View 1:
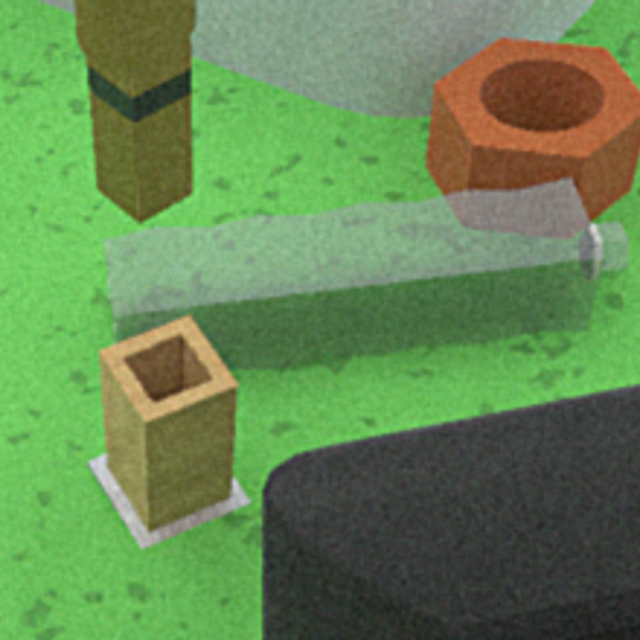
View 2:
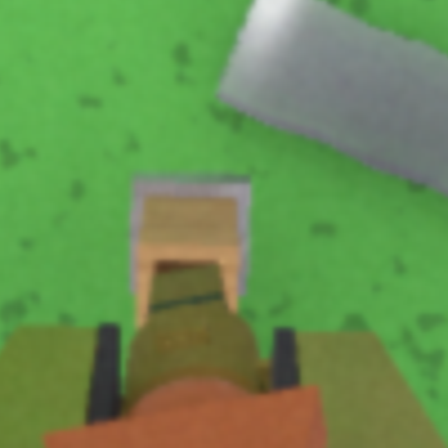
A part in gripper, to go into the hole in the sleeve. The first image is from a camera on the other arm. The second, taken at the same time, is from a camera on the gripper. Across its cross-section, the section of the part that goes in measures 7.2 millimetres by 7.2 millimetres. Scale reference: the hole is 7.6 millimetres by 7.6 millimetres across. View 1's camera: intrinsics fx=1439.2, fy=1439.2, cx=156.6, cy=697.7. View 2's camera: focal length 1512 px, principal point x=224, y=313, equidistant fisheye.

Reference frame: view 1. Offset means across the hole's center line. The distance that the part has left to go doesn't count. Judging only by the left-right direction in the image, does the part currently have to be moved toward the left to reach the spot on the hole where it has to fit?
No
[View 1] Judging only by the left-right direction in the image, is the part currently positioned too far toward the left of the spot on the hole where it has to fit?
Yes
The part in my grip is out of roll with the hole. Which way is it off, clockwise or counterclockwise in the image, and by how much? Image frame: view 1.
Counterclockwise, by 12°.
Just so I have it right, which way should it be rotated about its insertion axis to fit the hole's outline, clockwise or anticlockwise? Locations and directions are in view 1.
Clockwise
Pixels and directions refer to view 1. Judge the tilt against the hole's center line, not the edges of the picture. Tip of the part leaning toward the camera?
Yes
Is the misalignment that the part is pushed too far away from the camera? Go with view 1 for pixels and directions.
Yes
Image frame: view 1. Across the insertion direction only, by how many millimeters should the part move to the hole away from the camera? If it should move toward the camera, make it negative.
-5.5 mm
